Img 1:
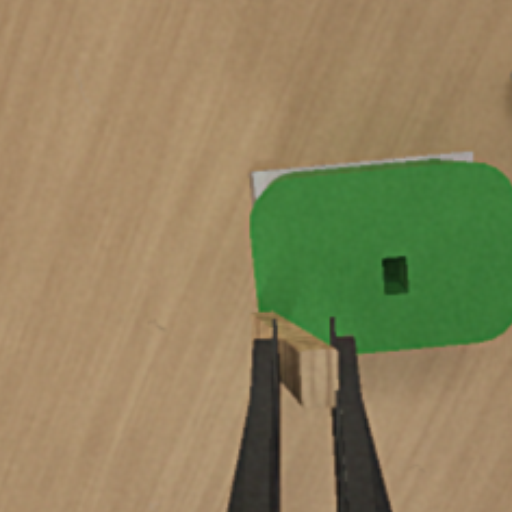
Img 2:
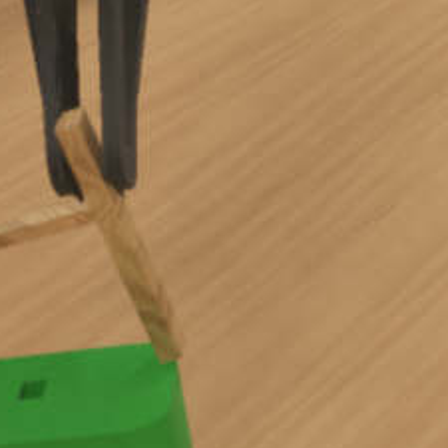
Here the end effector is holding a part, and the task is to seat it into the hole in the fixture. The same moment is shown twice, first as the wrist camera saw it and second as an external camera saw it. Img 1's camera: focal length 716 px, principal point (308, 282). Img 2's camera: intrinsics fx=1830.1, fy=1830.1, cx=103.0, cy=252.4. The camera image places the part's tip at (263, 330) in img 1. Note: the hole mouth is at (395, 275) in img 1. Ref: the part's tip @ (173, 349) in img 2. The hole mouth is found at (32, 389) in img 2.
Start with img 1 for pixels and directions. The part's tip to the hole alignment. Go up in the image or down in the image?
up
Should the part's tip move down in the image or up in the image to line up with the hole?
up
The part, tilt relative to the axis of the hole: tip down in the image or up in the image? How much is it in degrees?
down, 8 deg
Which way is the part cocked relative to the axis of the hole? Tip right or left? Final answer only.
left
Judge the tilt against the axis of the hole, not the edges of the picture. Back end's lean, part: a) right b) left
a
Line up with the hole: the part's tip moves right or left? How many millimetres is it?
right, 26.0 mm
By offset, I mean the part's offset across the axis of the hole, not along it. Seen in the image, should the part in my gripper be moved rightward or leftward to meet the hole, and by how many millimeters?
Rightward, 26.0 mm
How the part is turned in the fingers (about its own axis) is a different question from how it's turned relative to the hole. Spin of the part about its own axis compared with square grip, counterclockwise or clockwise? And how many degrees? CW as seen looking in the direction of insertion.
counterclockwise, 1 deg
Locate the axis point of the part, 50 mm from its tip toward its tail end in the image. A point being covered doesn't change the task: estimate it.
(315, 375)
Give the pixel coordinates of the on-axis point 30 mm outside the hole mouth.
(420, 310)
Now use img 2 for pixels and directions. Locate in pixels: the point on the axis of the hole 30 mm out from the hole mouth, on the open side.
(2, 246)
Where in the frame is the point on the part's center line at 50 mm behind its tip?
(74, 130)
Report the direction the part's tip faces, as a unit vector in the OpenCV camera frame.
[0.37, 0.81, 0.44]
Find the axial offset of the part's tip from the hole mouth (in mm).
1.0 mm
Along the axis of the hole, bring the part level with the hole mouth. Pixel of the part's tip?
(174, 354)
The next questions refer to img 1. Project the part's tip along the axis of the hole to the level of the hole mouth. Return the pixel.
(263, 329)
